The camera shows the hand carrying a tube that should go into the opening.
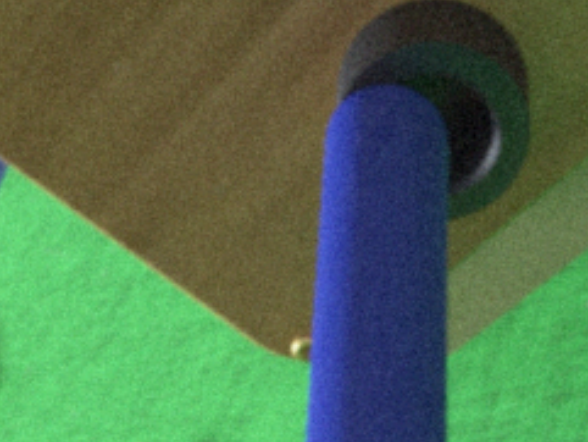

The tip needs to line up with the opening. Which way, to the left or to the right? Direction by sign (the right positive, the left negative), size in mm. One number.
5
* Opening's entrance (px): [432, 137]
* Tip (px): [386, 142]
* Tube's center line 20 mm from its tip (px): [382, 264]
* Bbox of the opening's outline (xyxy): [371, 79, 494, 191]
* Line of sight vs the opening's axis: 34°
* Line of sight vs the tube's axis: 34°
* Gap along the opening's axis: 1 mm
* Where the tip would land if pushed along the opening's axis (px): [386, 136]
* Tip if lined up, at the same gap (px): [432, 143]
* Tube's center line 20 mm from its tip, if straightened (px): [383, 265]
